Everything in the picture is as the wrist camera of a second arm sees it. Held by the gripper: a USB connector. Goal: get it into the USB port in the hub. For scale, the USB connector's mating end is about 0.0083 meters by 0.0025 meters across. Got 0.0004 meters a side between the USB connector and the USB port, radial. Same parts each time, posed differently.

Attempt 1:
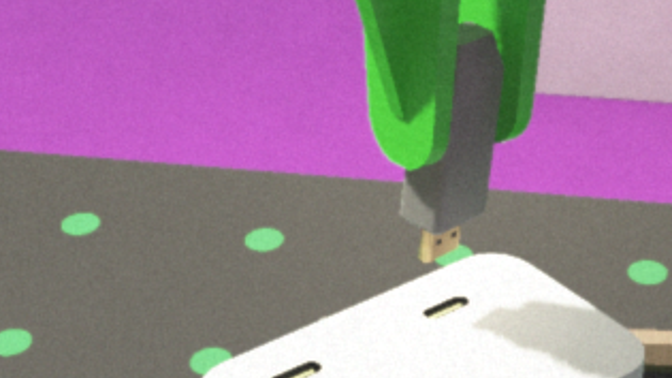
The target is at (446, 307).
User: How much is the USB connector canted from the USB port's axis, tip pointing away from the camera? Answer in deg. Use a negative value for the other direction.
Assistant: -2
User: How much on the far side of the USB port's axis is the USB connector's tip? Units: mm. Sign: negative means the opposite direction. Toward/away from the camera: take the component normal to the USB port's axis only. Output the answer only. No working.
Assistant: 0
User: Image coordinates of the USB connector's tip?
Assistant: (438, 253)
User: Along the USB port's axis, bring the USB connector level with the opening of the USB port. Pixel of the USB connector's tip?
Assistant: (435, 308)
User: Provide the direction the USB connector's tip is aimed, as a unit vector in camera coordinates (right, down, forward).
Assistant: [-0.11, 0.86, 0.50]

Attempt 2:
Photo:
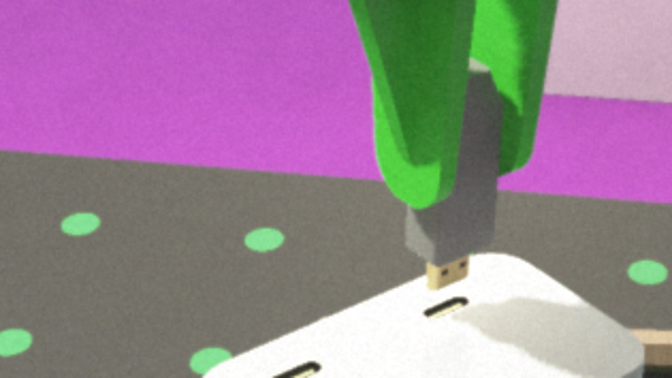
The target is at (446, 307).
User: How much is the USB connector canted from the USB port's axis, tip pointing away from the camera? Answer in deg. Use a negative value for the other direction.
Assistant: 0
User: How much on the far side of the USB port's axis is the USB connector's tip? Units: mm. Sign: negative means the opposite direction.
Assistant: 0
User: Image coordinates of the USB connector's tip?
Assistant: (447, 282)
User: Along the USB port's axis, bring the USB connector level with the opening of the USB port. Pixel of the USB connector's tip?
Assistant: (446, 307)
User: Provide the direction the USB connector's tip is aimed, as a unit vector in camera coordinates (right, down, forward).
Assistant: [-0.06, 0.84, 0.54]

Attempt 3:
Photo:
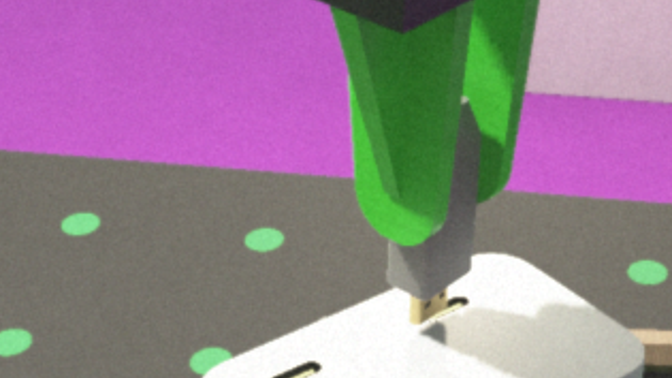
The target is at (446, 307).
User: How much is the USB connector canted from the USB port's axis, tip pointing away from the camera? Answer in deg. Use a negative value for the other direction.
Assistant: 0
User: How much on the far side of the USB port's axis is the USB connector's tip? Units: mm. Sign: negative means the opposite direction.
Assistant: -4
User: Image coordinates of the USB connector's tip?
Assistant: (427, 314)
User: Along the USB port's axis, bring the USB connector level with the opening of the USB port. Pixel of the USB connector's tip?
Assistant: (427, 322)
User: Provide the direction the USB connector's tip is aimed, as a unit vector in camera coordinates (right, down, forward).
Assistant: [-0.06, 0.84, 0.54]

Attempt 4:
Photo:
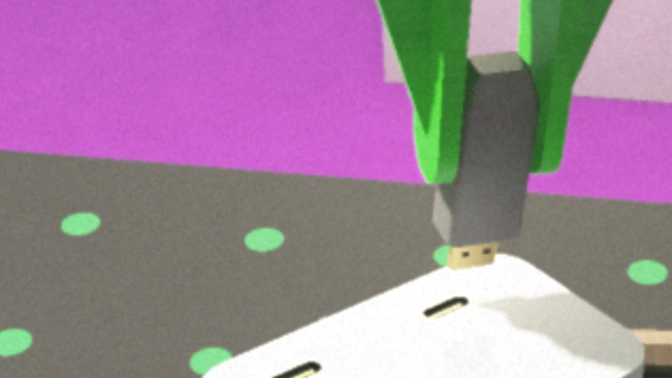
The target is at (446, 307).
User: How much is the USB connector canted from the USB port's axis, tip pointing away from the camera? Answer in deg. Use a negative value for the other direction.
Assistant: +4
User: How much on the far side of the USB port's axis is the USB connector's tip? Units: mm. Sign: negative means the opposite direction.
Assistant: +4
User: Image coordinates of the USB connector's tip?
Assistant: (471, 264)
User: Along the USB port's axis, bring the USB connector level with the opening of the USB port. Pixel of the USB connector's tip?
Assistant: (468, 296)
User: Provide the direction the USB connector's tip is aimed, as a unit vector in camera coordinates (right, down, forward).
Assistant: [-0.11, 0.80, 0.59]

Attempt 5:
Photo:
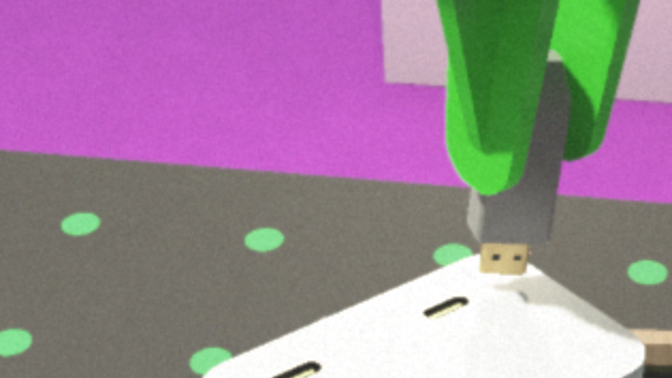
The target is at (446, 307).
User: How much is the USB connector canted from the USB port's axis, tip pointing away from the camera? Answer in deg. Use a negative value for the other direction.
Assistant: -8
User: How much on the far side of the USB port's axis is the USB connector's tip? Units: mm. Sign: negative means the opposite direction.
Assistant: +8
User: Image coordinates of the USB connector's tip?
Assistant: (502, 272)
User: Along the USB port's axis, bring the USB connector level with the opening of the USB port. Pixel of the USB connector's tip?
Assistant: (501, 283)
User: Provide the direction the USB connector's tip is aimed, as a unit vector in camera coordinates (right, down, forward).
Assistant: [-0.13, 0.90, 0.42]

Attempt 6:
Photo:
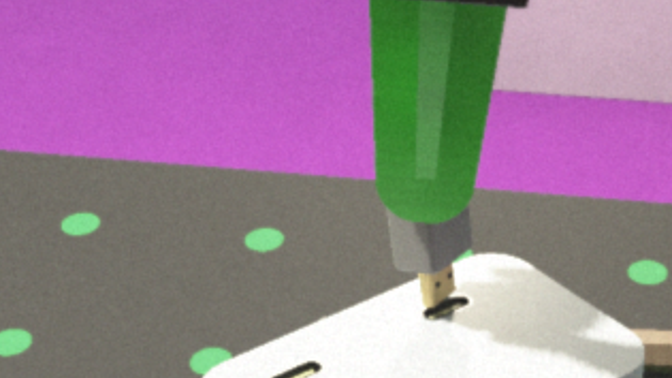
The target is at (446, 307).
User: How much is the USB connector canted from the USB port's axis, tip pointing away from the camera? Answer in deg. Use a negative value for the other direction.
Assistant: -10
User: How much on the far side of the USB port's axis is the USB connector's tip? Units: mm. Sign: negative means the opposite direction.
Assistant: +1
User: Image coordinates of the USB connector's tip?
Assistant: (439, 298)
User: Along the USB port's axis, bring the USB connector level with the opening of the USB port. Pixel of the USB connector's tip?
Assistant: (439, 303)
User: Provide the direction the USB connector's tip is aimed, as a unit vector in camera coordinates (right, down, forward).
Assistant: [0.11, 0.92, 0.38]

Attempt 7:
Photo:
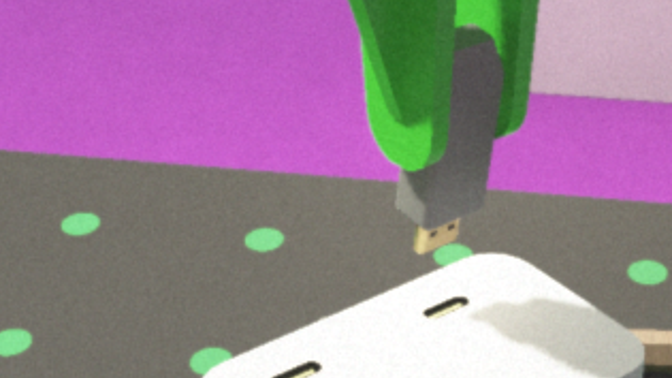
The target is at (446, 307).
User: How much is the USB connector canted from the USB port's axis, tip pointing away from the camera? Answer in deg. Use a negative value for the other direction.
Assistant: +4
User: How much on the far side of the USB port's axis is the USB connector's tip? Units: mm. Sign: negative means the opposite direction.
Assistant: +2
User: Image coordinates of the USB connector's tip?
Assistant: (434, 243)
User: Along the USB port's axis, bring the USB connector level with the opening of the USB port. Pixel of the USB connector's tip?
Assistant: (431, 300)
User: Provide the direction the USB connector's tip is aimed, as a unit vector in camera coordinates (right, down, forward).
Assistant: [-0.13, 0.79, 0.60]
